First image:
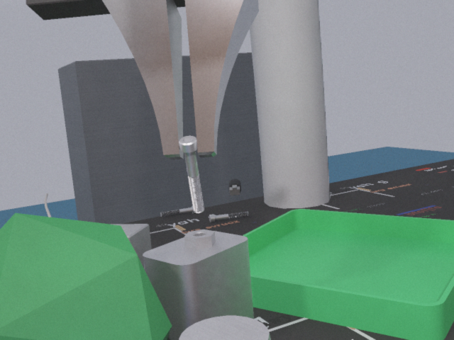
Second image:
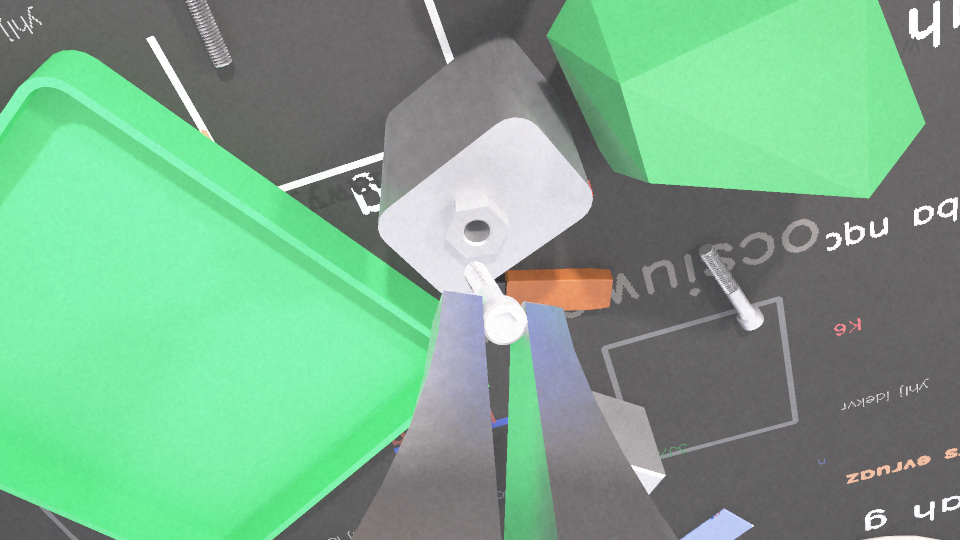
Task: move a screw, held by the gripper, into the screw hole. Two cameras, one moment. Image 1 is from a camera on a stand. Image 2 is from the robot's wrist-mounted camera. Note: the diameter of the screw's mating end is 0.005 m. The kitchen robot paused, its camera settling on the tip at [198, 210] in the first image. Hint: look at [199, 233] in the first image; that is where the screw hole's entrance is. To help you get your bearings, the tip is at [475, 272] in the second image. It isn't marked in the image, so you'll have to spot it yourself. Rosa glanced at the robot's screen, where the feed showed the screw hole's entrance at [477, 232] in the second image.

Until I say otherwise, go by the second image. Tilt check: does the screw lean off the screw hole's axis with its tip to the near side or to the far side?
far side

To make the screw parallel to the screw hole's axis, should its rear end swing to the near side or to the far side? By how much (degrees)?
far side, 21 degrees

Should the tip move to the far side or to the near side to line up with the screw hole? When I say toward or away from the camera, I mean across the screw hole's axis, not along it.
near side

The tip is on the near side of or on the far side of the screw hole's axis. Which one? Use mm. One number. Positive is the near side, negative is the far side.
-3
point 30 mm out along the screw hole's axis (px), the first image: [193, 168]
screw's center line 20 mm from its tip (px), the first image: [193, 172]
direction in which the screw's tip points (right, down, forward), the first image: [0.10, 0.85, 0.51]
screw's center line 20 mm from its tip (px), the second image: [490, 298]
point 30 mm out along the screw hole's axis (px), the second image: [486, 318]
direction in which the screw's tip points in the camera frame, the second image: [-0.14, -0.23, 0.96]
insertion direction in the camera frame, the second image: [-0.06, -0.57, 0.82]
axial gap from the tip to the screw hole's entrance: 10 mm
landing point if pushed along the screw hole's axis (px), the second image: [472, 246]
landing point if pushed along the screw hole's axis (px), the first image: [200, 231]
